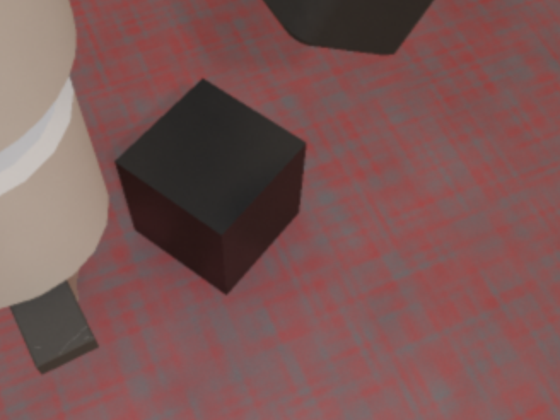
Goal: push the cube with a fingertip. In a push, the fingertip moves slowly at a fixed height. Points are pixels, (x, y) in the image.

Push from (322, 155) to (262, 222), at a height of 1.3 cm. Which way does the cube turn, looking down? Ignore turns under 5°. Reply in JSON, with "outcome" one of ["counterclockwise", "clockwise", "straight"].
{"outcome": "clockwise"}
